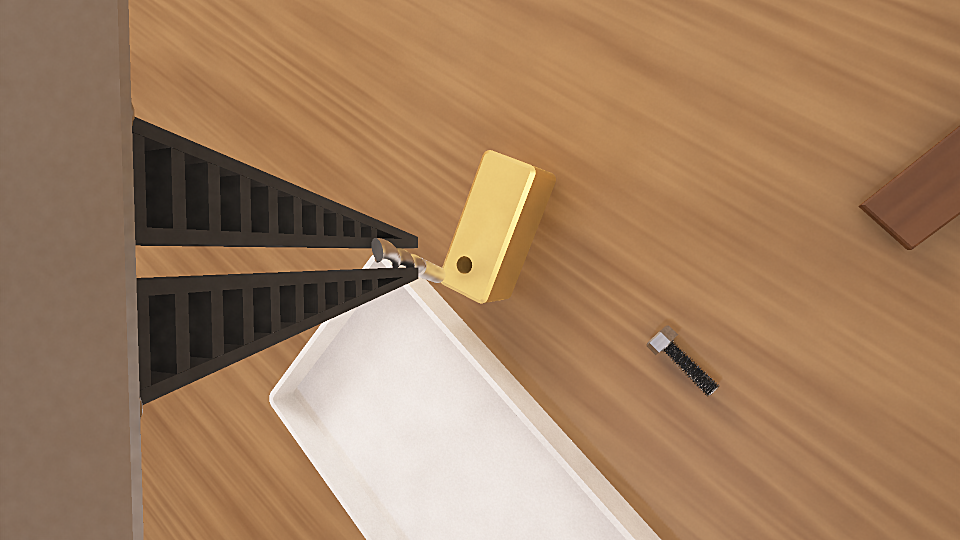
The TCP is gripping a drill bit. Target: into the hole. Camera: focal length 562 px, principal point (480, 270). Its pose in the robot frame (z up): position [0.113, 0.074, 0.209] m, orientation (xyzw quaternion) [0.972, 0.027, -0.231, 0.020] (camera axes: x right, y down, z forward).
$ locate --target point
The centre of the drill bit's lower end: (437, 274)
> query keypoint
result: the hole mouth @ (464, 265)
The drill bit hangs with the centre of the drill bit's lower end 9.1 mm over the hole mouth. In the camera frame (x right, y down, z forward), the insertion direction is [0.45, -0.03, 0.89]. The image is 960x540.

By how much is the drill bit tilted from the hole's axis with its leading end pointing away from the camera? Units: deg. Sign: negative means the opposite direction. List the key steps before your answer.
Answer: Leading end at (437, 274)
50 mm back along its center line: (400, 259)
If it were straight, that would be at (347, 280)
The difference has a component of 47.6 px nearer to the camera
At about 2.88 px/mm, that's 47.6 / 2.88 = 16.5 mm
Its tail end leans asin(16.5 / 50) = 19° that way, so its leading end points further from the camera
Answer: 19
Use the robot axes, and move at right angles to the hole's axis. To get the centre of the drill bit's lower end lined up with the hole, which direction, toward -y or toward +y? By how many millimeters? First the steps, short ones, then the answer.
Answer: Move toward the bottom of the picture ≈ -3.1 mm, along [0.11, -0.99, 0.00]
Move further from the camera ≈ -6.3 mm, along [-0.99, -0.11, 0.00]
y: -3.1 × -0.99 + -6.3 × -0.11 = 3.8 mm
Answer: 3.8 mm +y
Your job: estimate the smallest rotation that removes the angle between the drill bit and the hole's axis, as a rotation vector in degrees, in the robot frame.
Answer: [8, -19, 0]
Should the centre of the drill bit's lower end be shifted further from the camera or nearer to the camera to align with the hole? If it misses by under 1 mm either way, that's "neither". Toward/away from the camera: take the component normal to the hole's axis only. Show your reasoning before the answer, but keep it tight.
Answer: Leading end at (437, 274), hole at (464, 265)
Gap along the axis ≈ 9.1 mm
Pushed straight in, it lands at (450, 274)
Its miss has a component of 14.6 px further from the camera
Scale that way ≈ 2.32 px/mm
Offset = 14.6 / 2.32 = 6.3 mm
Answer: Nearer
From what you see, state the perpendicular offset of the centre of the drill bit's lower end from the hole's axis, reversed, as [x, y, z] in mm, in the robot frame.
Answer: [5.9, 3.8, 0.0]
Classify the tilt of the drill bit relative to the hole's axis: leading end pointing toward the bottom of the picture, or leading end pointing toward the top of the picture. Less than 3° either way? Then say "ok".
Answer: Down
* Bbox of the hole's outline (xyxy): [456, 256, 472, 273]
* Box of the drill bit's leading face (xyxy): [431, 268, 444, 281]
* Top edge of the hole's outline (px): (463, 256)
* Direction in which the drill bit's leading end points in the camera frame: [0.13, 0.09, 0.99]
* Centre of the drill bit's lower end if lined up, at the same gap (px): (452, 265)
